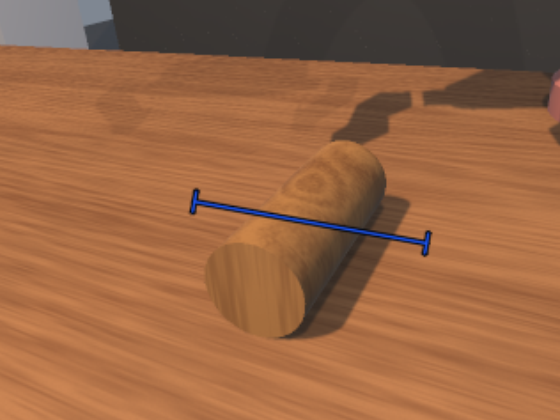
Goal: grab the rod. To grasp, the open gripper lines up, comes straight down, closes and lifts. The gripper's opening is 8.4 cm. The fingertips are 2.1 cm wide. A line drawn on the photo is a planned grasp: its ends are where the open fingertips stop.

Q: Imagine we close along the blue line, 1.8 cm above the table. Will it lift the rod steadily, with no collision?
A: Yes.
